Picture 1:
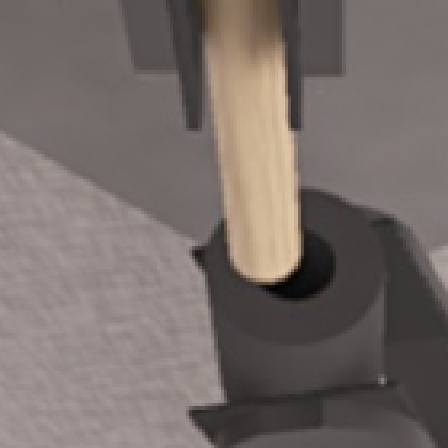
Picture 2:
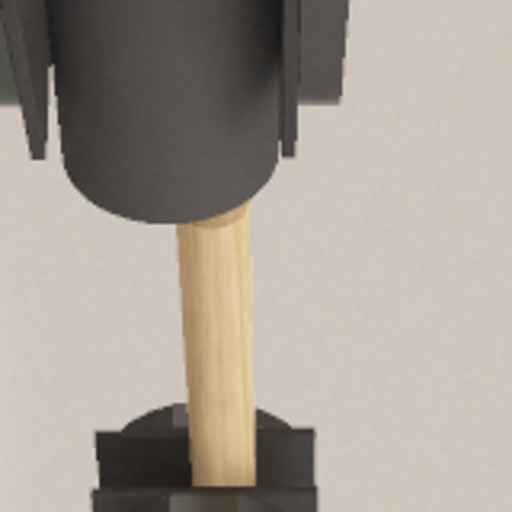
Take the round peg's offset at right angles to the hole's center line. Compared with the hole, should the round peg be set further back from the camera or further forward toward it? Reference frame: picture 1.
Further back
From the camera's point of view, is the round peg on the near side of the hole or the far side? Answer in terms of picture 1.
The near side.
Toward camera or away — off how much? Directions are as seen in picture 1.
3.1 mm toward the camera.
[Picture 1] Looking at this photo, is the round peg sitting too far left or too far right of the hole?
It's sitting too far left.
